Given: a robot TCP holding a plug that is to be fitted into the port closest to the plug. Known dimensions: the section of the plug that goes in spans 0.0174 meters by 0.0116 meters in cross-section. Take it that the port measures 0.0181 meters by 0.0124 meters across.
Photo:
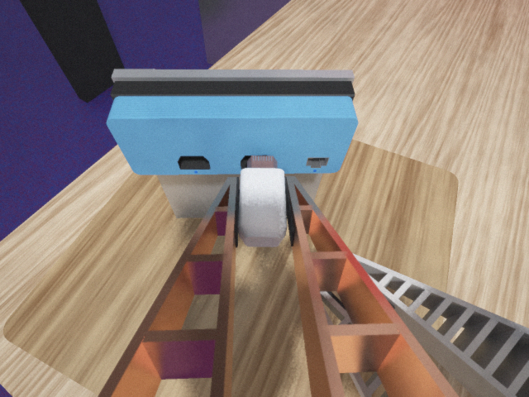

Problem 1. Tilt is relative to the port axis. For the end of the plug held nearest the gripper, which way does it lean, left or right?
left
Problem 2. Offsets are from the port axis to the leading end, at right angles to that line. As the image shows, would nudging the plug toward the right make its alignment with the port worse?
Yes
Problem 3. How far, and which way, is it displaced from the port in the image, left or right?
3.7 mm right
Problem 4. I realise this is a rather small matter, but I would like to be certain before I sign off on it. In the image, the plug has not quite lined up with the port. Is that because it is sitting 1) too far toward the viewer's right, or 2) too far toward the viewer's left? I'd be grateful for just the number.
1
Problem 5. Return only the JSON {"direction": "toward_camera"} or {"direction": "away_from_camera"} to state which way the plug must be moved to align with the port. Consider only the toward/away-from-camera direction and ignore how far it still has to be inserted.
{"direction": "away_from_camera"}
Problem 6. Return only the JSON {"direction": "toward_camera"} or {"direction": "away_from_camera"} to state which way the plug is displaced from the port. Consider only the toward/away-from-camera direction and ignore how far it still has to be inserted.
{"direction": "toward_camera"}
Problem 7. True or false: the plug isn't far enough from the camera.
True
